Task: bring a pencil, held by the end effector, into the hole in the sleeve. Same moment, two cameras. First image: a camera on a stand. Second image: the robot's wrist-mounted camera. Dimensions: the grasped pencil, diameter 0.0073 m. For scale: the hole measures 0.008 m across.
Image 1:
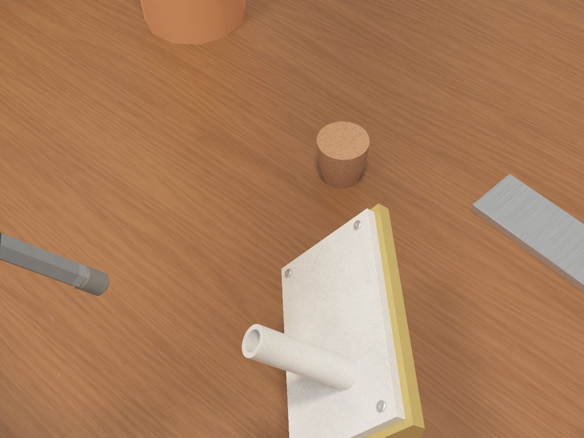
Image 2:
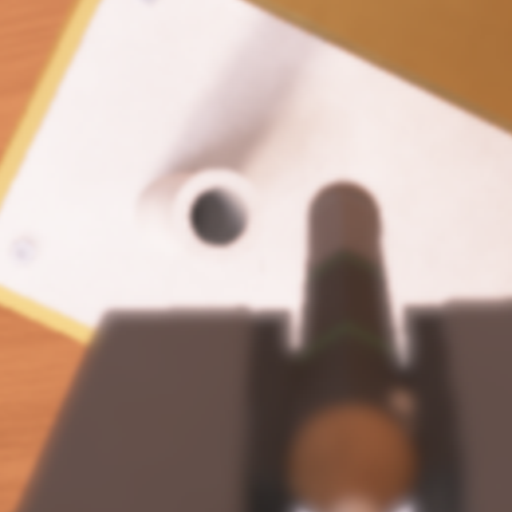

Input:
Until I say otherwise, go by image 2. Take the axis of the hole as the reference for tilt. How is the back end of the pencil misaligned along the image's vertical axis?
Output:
Tilted down
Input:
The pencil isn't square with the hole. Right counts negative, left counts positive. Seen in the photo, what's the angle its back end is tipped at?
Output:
13°
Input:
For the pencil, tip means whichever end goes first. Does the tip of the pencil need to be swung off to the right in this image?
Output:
No.
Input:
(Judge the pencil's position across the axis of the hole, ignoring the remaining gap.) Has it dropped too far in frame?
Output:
No
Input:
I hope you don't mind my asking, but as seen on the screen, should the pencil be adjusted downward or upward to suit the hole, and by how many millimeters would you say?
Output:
Downward, 0.8 mm
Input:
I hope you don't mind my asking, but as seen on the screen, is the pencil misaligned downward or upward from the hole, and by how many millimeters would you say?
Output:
Upward, 0.8 mm
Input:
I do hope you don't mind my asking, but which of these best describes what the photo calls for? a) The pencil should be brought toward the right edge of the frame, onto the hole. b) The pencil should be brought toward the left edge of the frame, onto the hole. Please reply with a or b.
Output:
b
